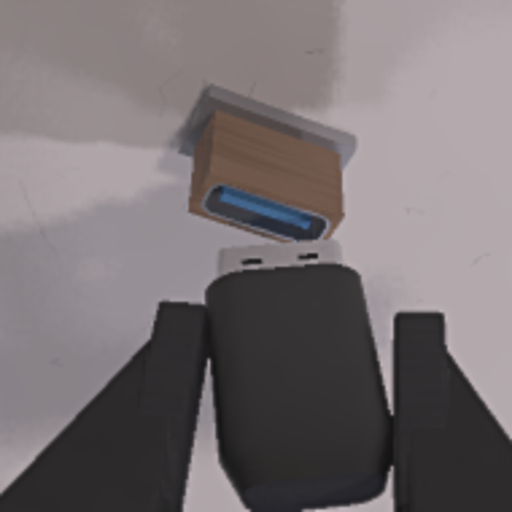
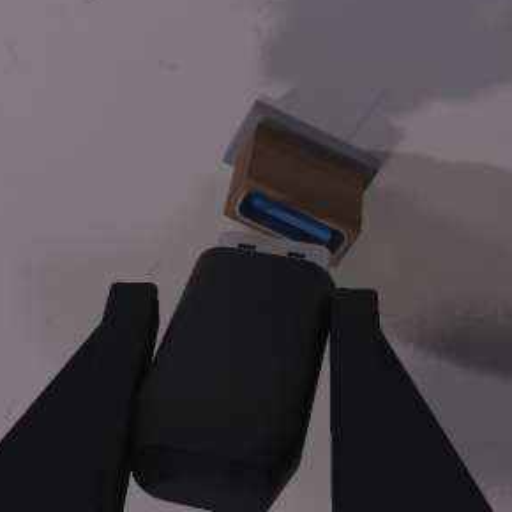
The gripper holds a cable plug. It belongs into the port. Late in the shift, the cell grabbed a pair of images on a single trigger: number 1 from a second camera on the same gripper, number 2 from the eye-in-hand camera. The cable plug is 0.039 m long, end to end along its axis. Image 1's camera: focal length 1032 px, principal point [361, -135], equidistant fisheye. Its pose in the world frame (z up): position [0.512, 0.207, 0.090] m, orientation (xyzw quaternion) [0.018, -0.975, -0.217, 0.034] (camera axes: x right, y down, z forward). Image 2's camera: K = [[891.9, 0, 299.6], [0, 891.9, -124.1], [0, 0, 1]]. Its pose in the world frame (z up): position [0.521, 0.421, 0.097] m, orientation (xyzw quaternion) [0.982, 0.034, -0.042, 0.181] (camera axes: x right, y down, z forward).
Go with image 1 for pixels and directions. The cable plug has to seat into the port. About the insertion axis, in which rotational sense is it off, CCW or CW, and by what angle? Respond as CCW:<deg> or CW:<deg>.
CCW:26
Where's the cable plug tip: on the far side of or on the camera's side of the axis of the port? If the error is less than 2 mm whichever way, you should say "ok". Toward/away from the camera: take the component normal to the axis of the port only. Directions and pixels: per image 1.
ok
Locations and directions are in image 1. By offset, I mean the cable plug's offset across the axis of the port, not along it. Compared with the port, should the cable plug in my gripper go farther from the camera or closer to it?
It should go closer to the camera.
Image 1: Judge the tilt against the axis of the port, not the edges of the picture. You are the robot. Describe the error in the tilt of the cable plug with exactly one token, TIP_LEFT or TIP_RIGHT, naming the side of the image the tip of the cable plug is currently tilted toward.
TIP_LEFT
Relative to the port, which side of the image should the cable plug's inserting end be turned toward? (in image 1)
Right
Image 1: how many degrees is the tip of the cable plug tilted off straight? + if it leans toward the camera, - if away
+3°
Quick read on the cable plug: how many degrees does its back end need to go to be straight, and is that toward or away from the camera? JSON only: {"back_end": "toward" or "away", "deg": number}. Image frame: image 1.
{"back_end": "toward", "deg": 3}
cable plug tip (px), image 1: [278, 254]
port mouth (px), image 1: [266, 215]
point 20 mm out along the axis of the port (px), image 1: [264, 318]
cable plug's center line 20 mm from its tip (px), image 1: [294, 368]
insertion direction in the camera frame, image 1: [-0.06, -0.43, 0.90]
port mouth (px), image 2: [291, 223]
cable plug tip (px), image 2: [275, 250]
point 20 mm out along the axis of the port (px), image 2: [277, 323]
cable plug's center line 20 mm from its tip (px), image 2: [242, 352]
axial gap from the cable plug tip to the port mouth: 7 mm
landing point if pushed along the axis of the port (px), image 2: [281, 218]
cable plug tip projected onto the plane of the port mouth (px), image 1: [278, 219]
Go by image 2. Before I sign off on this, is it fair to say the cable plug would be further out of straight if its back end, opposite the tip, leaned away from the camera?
No
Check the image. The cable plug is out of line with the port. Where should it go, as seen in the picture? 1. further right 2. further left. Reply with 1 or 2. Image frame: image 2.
1
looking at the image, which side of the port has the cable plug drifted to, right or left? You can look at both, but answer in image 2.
left
